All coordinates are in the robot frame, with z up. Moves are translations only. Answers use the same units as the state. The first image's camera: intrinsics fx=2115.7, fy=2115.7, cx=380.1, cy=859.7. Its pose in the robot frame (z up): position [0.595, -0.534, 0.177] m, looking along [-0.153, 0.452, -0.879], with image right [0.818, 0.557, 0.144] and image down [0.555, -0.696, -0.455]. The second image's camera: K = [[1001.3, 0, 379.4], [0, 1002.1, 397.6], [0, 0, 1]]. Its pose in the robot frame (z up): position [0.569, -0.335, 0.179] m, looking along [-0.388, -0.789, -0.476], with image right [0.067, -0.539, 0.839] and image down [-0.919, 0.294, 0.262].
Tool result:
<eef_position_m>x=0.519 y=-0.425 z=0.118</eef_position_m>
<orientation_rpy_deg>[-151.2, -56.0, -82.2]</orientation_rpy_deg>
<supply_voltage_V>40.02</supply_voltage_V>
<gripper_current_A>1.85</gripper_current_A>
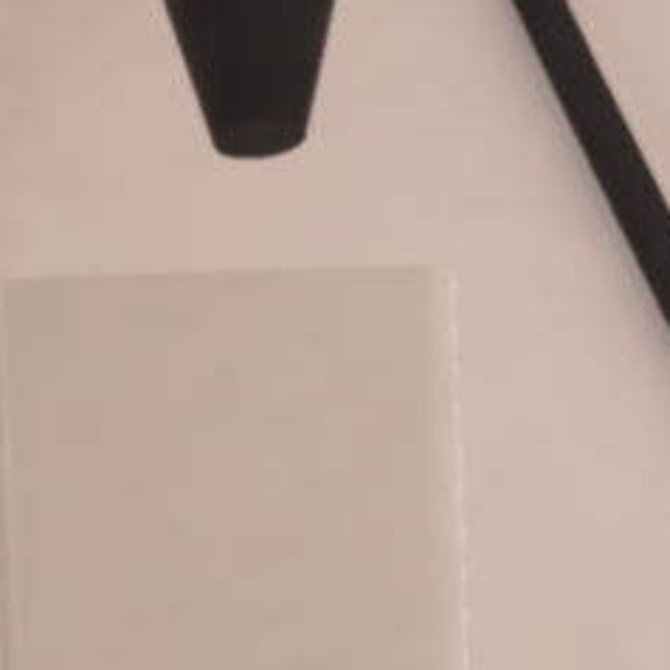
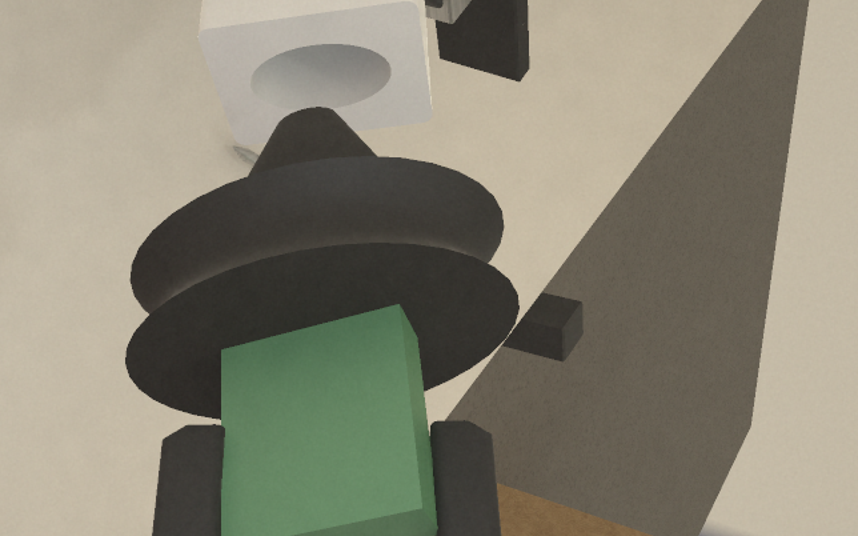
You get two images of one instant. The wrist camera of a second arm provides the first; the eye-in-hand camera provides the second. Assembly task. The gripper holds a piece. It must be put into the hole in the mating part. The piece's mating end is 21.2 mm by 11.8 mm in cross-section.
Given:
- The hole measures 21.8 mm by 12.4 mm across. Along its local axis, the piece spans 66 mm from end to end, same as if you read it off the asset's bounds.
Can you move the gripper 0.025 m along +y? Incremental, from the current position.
x=0.000 y=0.025 z=0.000
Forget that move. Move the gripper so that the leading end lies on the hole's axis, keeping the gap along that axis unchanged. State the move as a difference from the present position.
x=-0.001 y=-0.002 z=0.001
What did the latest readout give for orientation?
[-151.2, -56.0, -82.2]
